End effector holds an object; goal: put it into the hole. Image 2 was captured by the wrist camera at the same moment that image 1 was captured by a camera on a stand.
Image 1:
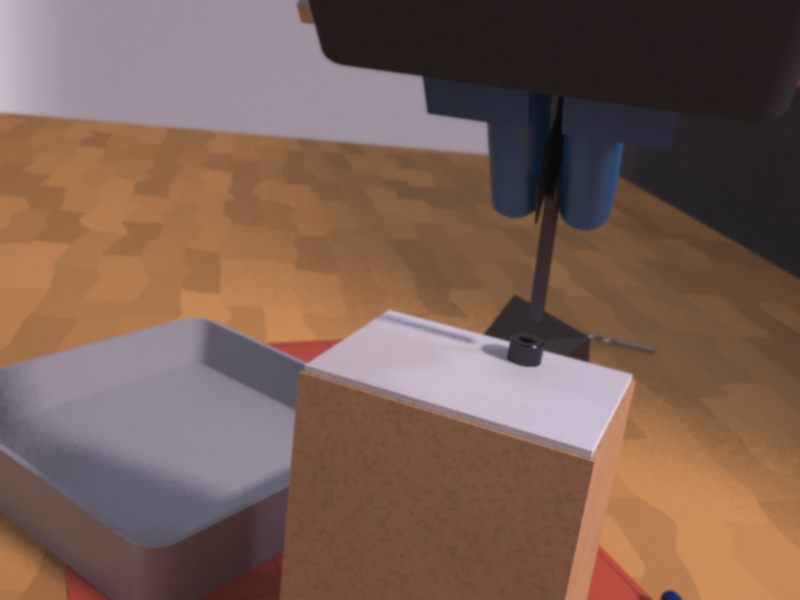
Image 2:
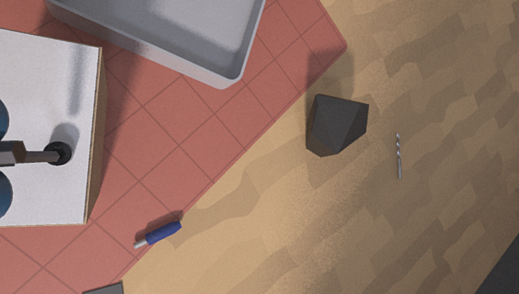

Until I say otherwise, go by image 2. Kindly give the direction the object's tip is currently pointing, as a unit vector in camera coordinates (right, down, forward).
[-0.20, 0.02, 0.98]
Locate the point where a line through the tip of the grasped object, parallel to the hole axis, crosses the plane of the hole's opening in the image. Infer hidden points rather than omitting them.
(57, 156)
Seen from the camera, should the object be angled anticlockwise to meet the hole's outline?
No
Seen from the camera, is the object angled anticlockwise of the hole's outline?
Yes
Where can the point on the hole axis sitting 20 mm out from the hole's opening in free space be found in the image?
(47, 153)
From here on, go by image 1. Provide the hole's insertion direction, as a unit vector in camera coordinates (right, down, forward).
[-0.11, 0.94, 0.33]
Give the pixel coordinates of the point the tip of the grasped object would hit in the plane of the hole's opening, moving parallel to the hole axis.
(531, 340)
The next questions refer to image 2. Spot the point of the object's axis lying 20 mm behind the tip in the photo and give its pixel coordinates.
(24, 157)
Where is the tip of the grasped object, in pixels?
(53, 156)
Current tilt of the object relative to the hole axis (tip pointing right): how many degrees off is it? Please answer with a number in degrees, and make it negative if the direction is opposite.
14.2
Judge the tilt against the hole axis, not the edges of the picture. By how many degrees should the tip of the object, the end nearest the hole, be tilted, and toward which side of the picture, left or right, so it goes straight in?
14.2° to the left
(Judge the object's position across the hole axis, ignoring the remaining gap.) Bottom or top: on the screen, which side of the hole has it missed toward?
bottom
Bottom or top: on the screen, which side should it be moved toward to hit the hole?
top
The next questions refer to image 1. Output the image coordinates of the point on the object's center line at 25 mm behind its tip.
(546, 242)
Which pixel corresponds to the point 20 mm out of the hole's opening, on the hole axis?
(538, 275)
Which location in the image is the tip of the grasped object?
(535, 317)
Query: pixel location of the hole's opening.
(527, 339)
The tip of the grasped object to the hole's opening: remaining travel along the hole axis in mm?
7.4 mm
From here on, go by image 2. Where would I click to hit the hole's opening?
(57, 153)
